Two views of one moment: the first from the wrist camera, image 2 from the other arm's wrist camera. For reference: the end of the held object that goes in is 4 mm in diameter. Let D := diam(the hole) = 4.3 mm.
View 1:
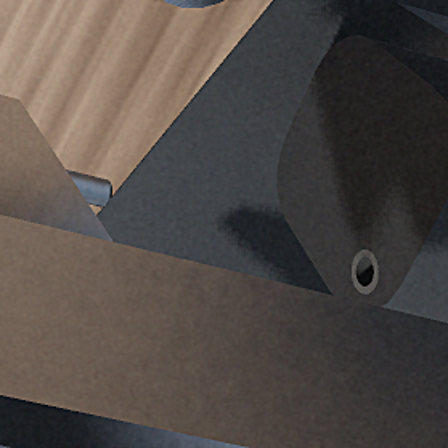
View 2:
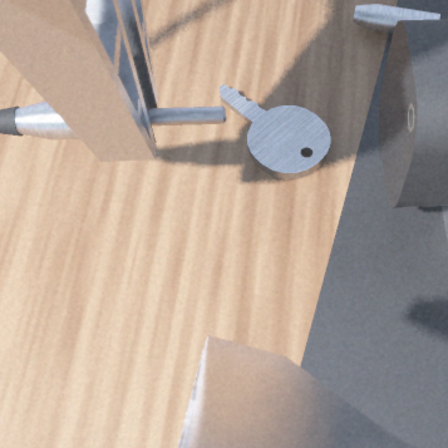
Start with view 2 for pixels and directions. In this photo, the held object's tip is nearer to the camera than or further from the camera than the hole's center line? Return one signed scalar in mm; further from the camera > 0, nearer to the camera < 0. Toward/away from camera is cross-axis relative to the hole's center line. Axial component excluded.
1.7
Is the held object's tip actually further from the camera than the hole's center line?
Yes
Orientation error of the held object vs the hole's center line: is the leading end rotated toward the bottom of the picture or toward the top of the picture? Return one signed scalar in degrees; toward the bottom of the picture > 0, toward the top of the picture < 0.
0
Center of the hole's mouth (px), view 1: [364, 271]
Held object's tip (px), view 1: [109, 194]
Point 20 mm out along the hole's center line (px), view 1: [246, 243]
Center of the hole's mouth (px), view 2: [411, 118]
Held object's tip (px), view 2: [225, 114]
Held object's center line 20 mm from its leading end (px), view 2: [139, 117]
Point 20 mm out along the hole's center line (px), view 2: [325, 120]
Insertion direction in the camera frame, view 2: [1.00, -0.04, 0.03]
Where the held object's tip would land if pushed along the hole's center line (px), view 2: [409, 109]
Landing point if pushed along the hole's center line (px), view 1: [371, 257]
